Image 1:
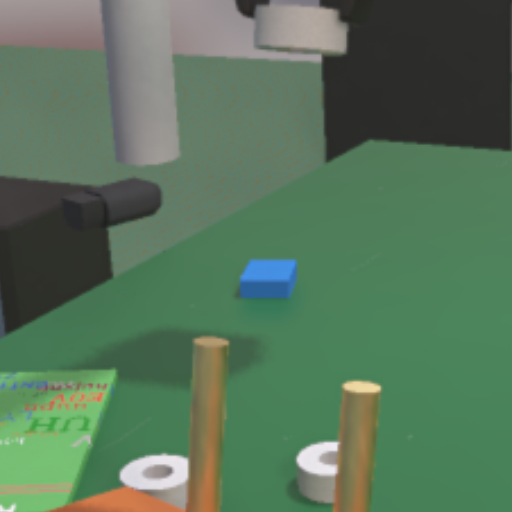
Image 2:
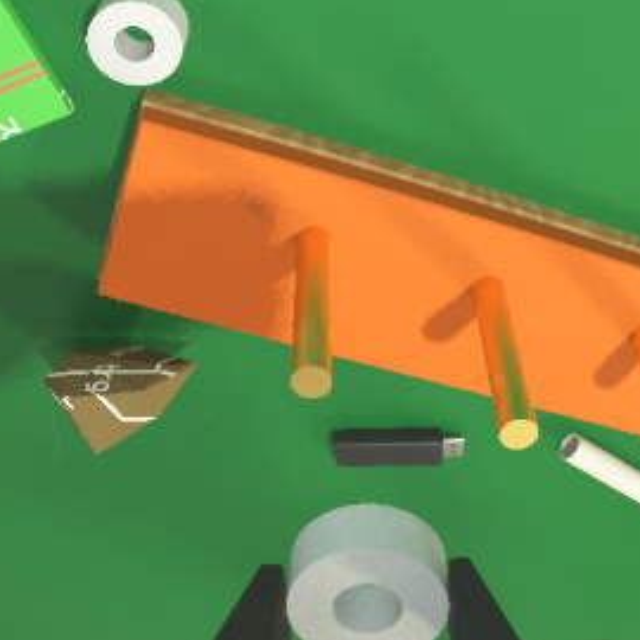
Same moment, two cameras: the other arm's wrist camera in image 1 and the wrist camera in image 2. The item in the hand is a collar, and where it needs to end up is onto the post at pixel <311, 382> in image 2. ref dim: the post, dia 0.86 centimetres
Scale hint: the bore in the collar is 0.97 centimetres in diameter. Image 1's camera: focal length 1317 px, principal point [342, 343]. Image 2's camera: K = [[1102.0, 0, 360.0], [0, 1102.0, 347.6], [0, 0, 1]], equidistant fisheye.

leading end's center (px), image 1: [299, 51]
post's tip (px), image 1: [211, 341]
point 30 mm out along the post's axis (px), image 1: [217, 220]
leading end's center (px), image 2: [368, 562]
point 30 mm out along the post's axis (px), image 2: [309, 482]
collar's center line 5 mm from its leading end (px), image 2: [367, 585]
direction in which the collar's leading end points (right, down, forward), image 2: [0.01, -0.52, 0.85]
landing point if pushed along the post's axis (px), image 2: [357, 293]
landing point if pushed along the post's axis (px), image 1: [281, 329]

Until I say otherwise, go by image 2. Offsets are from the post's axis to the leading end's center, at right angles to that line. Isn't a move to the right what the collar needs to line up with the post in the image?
No

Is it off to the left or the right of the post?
right

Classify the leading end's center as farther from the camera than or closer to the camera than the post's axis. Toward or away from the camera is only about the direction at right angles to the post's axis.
closer

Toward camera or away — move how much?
21.9 mm away from the camera.

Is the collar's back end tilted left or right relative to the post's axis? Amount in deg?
left, 2°

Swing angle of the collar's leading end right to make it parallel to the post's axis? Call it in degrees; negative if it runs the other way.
-2

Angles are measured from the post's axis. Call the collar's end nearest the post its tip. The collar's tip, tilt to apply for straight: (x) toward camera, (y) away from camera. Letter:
x

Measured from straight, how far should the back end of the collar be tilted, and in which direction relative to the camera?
5°, away from the camera
